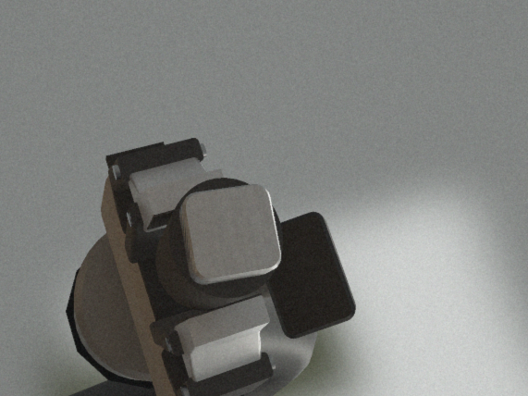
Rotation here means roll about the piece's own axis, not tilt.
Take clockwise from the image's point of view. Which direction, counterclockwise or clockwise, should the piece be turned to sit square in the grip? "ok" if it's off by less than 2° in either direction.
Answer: counterclockwise

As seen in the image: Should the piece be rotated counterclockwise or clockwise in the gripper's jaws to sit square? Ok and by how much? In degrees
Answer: 8° counterclockwise

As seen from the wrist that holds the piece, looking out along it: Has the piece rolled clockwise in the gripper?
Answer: no

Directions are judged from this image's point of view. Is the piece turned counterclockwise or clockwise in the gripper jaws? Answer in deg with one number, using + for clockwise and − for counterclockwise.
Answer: 8
